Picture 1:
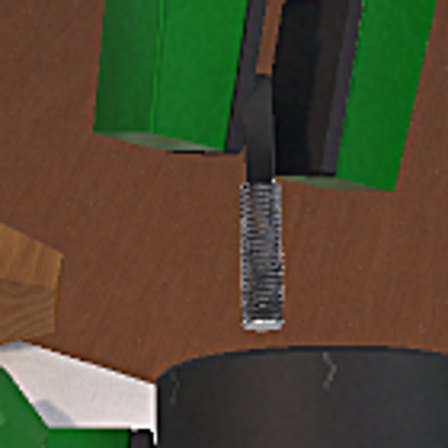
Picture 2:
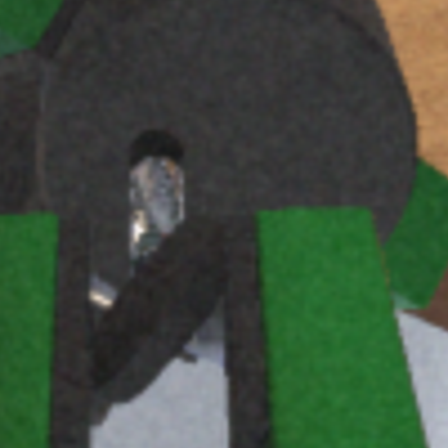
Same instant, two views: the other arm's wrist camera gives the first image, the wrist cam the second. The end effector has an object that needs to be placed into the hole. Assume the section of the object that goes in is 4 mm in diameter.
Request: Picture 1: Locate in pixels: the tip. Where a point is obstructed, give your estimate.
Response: (262, 326)
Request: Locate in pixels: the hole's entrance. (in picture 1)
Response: (263, 371)
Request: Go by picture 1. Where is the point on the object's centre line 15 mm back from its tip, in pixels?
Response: (260, 172)
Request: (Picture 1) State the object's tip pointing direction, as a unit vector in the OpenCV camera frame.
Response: [0.03, 0.98, -0.18]
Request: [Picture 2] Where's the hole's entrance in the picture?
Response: (155, 153)
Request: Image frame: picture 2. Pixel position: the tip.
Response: (156, 178)
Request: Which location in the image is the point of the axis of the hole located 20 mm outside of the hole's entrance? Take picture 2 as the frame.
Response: (157, 288)
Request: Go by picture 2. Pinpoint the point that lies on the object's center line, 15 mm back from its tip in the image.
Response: (158, 282)
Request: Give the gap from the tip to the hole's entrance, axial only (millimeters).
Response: 4.3
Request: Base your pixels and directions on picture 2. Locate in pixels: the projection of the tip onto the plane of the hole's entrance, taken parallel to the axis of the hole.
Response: (156, 153)
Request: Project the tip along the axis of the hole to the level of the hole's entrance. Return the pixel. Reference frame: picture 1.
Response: (263, 371)
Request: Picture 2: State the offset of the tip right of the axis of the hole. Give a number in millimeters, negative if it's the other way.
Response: 0.1
